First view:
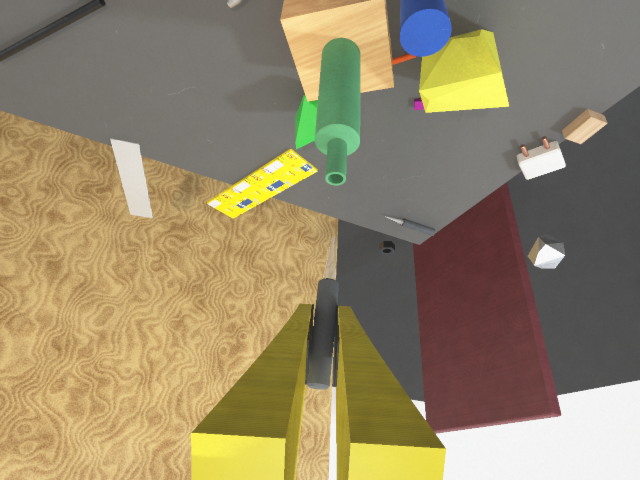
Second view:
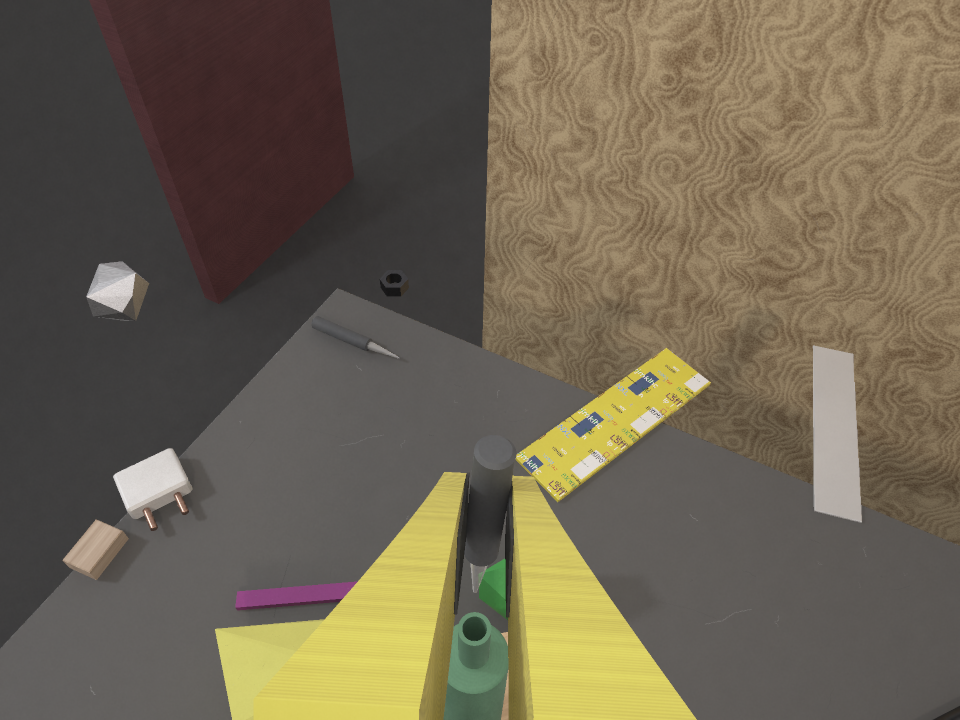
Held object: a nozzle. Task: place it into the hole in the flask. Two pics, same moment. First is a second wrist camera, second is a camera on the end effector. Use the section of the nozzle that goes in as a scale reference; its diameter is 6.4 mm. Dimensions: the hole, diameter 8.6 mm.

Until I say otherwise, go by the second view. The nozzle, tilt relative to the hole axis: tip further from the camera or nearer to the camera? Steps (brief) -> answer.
If it were straight, the nozzle would be seen about 22° from end-on
It's seen about 25° from end-on
Its rear end leans 25 - 22 = 3° further from the camera, so its tip points nearer to the camera
Final answer: Nearer
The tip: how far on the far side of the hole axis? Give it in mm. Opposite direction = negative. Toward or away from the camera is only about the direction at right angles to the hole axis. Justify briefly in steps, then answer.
The second view: tip at (475, 591), hole at (474, 628)
The first view: tip at (333, 236), hole at (335, 178)
Let g be the gap along the axis, d the offset away from the second view's camera, and s the offset to the right in the second view
s ≈ -0.2 mm
In the second view it looks 10.7 mm out along the axis: 0.33 g + 0.94 d = 10.7
In the first view it looks 28.9 mm out along the axis: 0.77 g + 0.64 d + 0.01 s = 28.9
Solving: g = 39.6 mm, d = -2.5 mm
Final answer: -2.5
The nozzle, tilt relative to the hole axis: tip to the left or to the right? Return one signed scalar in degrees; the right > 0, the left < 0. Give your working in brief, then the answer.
Tip at (475, 591)
50 mm back along its center line: (487, 503)
If it were straight, that would be at (477, 513)
The difference has a component of 10.4 px to the right
At about 3.95 px/mm, that's 10.4 / 3.95 = 2.6 mm
Its rear end leans asin(2.6 / 50) = 3° that way, so its tip points to the left
Final answer: -3
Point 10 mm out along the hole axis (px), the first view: (335, 192)
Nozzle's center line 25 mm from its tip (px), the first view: (328, 281)
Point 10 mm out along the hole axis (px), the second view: (474, 618)
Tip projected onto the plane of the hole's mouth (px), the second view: (473, 636)
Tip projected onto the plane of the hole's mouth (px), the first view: (336, 175)
